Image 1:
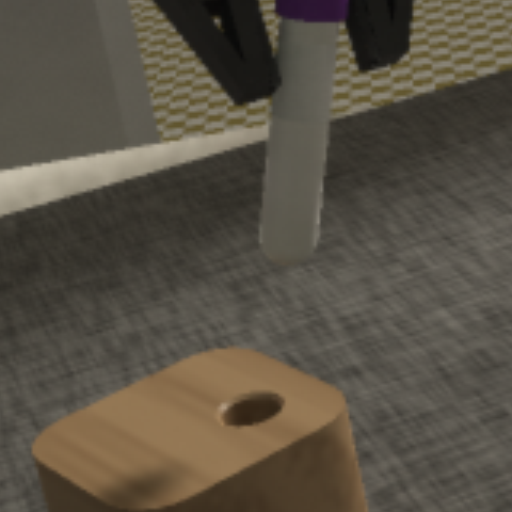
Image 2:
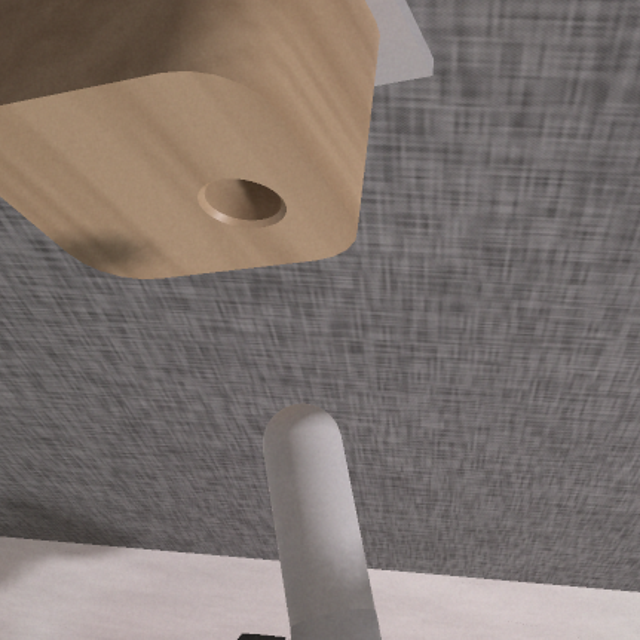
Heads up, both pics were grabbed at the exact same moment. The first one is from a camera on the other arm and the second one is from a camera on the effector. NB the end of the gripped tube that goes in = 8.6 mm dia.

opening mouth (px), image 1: (250, 408)
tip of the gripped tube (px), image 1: (285, 263)
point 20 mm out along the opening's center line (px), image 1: (224, 291)
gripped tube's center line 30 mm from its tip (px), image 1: (305, 67)
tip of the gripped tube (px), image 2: (295, 407)
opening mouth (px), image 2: (242, 204)
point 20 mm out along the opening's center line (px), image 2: (213, 356)
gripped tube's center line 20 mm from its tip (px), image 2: (327, 590)
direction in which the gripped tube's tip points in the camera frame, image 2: [-0.20, -0.84, 0.51]
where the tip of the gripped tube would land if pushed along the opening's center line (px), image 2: (320, 228)
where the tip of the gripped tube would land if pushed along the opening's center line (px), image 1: (314, 402)
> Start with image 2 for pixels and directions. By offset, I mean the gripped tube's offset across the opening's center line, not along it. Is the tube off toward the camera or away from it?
away
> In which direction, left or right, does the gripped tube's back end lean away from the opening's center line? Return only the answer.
right
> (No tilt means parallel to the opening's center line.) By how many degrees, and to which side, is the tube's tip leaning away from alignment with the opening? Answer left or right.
17 degrees, left
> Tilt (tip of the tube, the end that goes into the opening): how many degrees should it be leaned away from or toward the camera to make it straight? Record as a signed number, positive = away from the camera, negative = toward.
-3°
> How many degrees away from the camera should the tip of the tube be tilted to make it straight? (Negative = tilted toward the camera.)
-3°
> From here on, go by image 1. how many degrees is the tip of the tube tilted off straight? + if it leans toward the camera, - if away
+3°
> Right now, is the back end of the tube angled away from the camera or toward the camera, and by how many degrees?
Away from the camera, 3 degrees
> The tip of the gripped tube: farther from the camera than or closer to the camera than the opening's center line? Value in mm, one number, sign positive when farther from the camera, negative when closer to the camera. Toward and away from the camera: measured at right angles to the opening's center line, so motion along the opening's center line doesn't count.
-2.6
